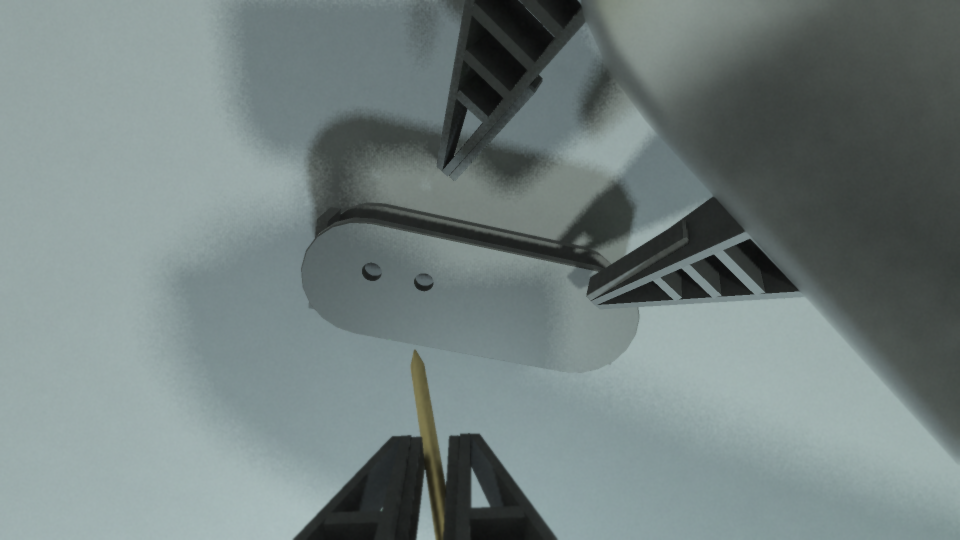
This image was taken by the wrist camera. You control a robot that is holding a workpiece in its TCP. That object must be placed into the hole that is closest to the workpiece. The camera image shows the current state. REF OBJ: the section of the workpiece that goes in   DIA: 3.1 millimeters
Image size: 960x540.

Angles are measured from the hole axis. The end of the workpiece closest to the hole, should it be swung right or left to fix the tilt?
It should be swung right.
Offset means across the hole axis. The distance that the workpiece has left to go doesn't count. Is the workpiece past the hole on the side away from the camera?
Yes
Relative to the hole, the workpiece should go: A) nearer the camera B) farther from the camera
A
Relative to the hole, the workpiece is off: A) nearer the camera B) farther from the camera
B
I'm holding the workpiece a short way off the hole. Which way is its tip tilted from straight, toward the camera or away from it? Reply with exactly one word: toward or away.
toward
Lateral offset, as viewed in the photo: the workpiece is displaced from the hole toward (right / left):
Right
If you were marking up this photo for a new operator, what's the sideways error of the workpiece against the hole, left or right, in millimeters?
Right, 1.5 mm
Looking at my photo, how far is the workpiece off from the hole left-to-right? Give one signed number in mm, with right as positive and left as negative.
+1.5 mm
